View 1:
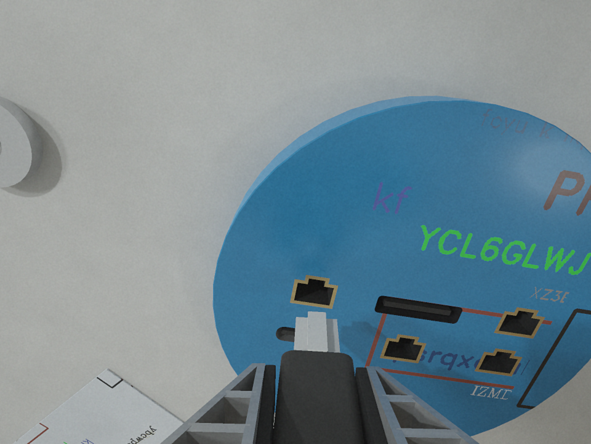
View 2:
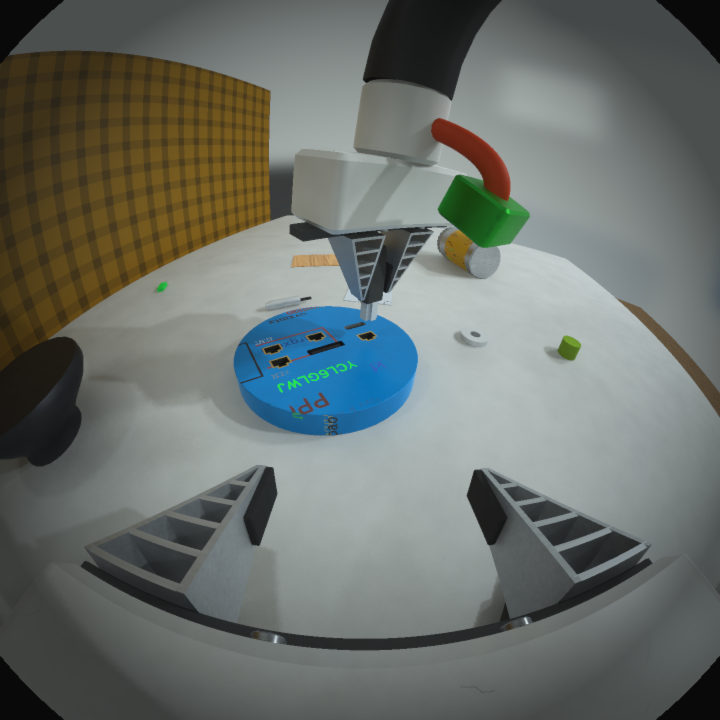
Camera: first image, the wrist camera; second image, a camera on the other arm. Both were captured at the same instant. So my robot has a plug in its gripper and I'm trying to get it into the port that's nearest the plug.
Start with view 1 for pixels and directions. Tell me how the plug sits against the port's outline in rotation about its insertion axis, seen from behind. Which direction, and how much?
Counterclockwise, 8.1 degrees

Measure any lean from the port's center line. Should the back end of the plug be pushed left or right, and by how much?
Right, 2.3°

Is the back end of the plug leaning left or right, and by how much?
Left, 2.3°

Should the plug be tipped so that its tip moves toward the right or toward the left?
Its tip should move toward the left.
